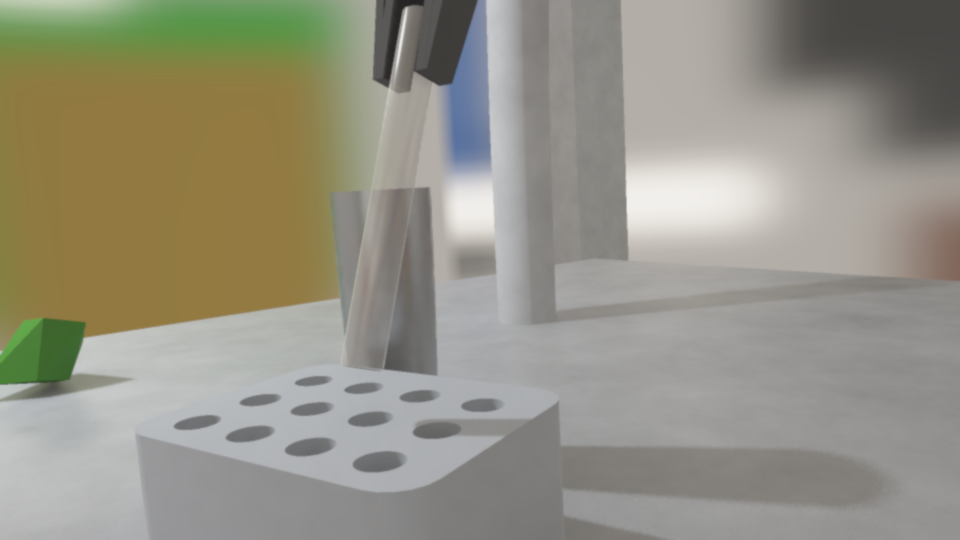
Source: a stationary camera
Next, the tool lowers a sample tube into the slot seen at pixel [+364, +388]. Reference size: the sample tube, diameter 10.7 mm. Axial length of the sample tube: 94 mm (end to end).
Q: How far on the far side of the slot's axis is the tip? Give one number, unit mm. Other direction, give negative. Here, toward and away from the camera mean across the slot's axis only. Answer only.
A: -30.3
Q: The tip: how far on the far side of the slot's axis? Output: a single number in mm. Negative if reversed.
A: -30.3
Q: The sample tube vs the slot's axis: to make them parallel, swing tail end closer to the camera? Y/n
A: yes
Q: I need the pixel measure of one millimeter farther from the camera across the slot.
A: 0.9
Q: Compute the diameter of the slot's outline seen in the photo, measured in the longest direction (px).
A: 40 px
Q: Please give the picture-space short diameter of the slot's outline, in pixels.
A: 11 px
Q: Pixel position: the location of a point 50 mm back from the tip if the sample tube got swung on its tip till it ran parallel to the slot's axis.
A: x=346, y=164
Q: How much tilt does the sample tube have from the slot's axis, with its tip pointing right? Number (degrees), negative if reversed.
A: -14
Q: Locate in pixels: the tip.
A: x=361, y=368
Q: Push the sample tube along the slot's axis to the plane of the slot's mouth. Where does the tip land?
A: x=365, y=421
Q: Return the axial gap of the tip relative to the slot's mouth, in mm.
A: 13.5 mm
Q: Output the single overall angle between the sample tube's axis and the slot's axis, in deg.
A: 19°
